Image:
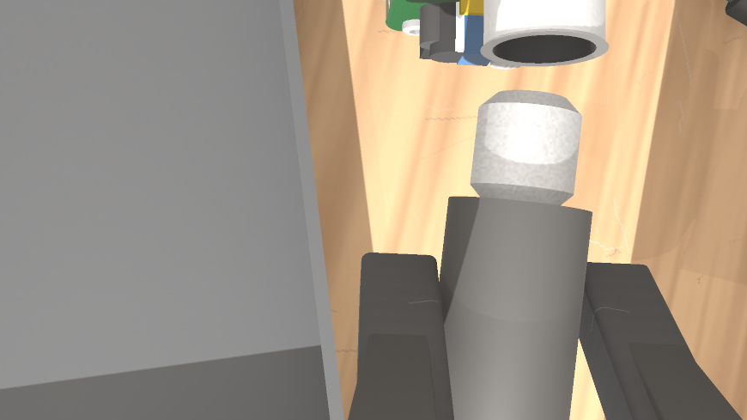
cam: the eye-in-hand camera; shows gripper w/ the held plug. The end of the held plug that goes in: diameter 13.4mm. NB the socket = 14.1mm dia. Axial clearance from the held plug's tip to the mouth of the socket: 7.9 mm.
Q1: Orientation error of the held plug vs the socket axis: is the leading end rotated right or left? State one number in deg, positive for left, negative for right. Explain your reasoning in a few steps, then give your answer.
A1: Leading end at (531, 97)
30 mm back along its center line: (505, 328)
If it were straight, that would be at (530, 330)
The difference has a component of 24.7 px left
At about 7.86 px/mm, that's 24.7 / 7.86 = 3.1 mm
Its tail end leans asin(3.1 / 30) = 6° that way, so its leading end points right
So: -6

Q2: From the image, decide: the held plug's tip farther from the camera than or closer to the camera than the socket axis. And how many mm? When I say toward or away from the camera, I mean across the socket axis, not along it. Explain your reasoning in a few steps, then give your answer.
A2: Leading end at (531, 97), socket at (543, 49)
Gap along the axis ≈ 7.9 mm
Pushed straight in, it lands at (532, 37)
Its miss has a component of 12.3 px closer to the camera
Scale that way ≈ 2.14 px/mm
Offset = 12.3 / 2.14 = 5.7 mm
So: closer, 5.7 mm

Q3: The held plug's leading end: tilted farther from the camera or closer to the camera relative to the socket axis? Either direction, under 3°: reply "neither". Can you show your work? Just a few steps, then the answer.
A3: If it were straight, the held plug would be seen about 78° from end-on
It's seen about 79° from end-on
Its tail end leans 79 - 78 = 1° farther from the camera, so its leading end points closer to the camera
So: neither

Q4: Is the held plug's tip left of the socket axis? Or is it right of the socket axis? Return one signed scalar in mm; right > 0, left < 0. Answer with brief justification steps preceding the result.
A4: Leading end at (531, 97), socket at (543, 49)
Gap along the axis ≈ 7.9 mm
Pushed straight in, it lands at (532, 37)
Its miss has a component of 11.8 px left
Scale that way ≈ 7.59 px/mm
Offset = 11.8 / 7.59 = 1.6 mm
So: -1.6
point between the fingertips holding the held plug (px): (503, 282)
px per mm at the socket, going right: 7.4
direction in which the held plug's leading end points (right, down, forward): [0.11, -0.99, 0.01]
